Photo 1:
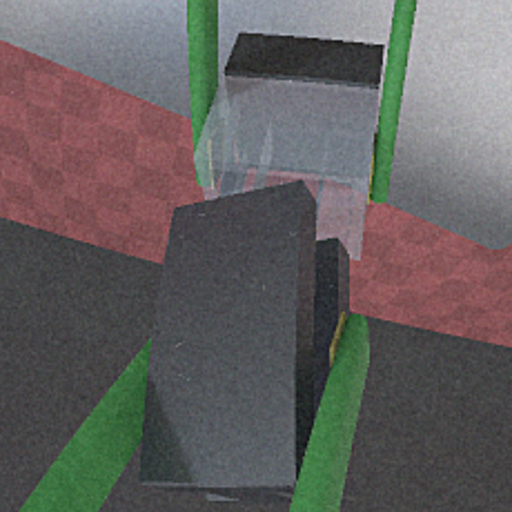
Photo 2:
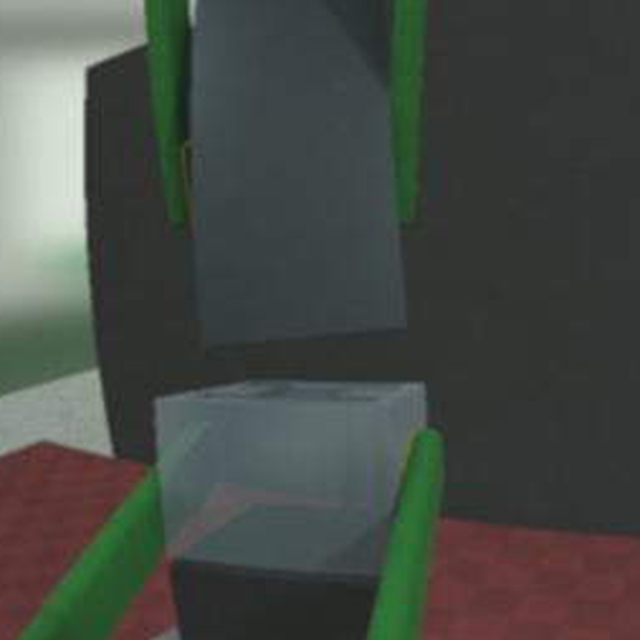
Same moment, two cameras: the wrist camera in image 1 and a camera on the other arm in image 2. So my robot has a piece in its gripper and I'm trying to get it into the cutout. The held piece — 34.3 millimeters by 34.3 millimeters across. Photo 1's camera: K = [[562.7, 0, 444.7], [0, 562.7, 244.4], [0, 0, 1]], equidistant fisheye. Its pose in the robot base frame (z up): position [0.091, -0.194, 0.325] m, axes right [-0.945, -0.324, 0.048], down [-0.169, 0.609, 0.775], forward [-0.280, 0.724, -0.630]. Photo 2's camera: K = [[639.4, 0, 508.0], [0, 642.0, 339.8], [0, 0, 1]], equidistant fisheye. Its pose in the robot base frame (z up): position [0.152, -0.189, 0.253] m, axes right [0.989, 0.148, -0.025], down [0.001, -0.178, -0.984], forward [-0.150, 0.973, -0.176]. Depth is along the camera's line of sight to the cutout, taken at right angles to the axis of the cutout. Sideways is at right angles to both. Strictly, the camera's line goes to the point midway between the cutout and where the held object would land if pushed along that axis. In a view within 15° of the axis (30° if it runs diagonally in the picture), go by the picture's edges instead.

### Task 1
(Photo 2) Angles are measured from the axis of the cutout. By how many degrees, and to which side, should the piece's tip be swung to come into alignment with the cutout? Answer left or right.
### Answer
6 degrees, left

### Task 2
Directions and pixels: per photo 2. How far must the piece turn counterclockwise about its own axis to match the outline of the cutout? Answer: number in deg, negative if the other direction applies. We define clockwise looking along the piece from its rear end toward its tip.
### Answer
-20

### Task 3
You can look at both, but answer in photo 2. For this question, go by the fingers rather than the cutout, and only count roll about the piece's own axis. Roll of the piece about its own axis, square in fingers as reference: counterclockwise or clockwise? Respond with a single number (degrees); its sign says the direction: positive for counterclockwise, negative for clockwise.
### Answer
10

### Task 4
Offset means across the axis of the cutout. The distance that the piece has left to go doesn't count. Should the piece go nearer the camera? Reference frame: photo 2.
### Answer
No

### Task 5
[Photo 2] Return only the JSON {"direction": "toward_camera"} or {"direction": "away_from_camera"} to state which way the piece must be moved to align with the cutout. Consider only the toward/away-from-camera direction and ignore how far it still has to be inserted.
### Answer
{"direction": "away_from_camera"}
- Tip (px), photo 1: [265, 230]
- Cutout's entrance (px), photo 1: [284, 215]
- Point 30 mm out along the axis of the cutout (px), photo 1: [268, 316]
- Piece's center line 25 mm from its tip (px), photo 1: [258, 321]
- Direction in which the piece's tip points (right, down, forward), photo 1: [-0.09, -0.85, 0.51]
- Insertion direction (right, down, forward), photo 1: [0.01, -0.87, 0.50]
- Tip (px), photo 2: [303, 340]
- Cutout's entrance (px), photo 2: [304, 391]
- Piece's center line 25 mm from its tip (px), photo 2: [292, 208]
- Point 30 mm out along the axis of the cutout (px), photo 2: [304, 243]
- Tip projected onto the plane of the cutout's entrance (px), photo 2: [303, 395]
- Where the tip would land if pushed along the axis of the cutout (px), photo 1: [272, 196]

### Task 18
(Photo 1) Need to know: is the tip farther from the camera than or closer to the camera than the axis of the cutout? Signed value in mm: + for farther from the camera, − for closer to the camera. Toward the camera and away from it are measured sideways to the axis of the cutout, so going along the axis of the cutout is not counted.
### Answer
-8

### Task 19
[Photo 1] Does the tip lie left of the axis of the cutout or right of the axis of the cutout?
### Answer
Left

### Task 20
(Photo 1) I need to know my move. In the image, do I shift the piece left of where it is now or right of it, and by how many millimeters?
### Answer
Right of it, 4 mm
